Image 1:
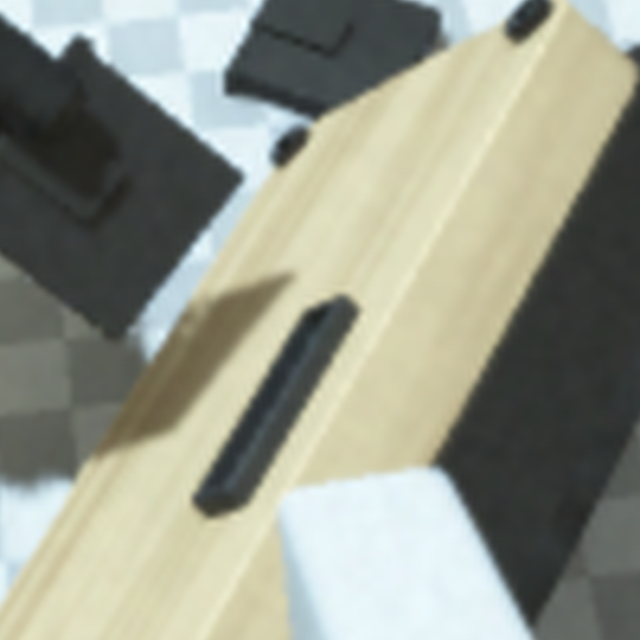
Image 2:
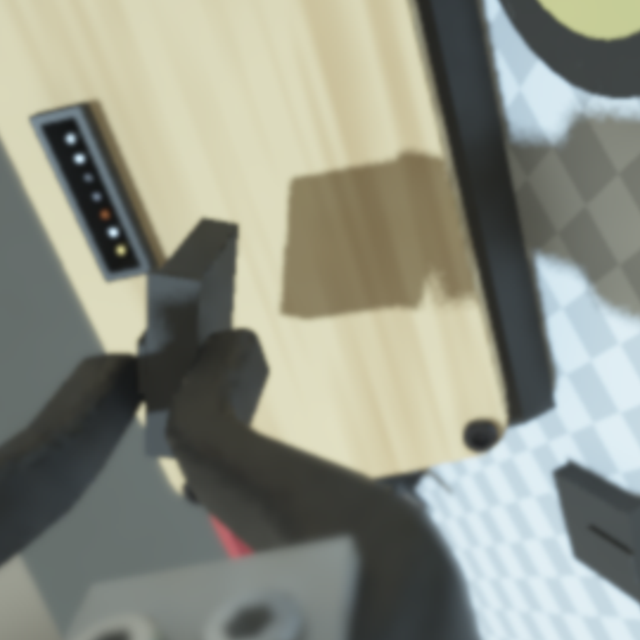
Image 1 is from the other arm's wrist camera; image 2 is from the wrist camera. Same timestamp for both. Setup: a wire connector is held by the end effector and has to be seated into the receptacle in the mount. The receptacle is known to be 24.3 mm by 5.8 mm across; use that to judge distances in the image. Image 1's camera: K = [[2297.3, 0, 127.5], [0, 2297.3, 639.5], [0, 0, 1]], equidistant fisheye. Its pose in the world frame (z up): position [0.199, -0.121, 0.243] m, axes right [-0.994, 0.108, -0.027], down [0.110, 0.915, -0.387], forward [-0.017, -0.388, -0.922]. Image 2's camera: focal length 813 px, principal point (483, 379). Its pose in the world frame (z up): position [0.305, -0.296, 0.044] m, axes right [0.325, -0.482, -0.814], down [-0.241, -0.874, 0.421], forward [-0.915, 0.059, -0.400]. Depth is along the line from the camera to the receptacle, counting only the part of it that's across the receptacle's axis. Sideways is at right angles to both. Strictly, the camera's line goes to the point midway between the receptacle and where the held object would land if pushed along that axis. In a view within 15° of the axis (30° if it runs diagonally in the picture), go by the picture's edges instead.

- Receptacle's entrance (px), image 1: (266, 395)
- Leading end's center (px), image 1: (179, 258)
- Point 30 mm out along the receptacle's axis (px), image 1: (47, 217)
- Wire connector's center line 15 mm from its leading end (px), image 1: (75, 177)
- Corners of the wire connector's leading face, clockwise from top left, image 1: (237, 174), (249, 175), (119, 344), (110, 340)
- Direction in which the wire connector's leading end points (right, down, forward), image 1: [0.77, 0.57, 0.28]
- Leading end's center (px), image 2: (216, 295)
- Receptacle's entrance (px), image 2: (92, 199)
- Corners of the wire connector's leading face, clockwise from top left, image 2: (200, 215), (240, 222), (230, 368), (194, 363)
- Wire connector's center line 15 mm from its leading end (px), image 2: (190, 339)
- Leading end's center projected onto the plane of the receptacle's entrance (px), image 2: (234, 268)
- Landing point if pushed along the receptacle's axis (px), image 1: (253, 319)
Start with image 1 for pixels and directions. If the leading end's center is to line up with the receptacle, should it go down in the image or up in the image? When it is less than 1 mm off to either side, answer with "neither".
Down
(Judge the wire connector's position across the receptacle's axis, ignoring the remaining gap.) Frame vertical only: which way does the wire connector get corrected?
Toward the bottom
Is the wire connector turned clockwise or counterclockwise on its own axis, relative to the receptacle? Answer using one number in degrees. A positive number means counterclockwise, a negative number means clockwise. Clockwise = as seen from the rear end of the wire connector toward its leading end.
-23.5
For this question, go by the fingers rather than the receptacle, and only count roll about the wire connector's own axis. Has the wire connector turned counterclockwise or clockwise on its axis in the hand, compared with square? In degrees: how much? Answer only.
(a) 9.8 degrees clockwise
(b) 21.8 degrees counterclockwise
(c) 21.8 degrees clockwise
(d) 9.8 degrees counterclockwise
c
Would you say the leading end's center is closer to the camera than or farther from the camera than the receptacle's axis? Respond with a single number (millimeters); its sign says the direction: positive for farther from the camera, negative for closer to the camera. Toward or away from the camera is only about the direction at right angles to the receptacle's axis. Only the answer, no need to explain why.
22.5
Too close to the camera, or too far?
Too far.
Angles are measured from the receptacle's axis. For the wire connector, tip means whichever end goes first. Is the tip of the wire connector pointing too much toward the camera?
Yes
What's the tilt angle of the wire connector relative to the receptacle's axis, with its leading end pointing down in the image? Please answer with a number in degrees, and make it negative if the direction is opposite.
-1.0
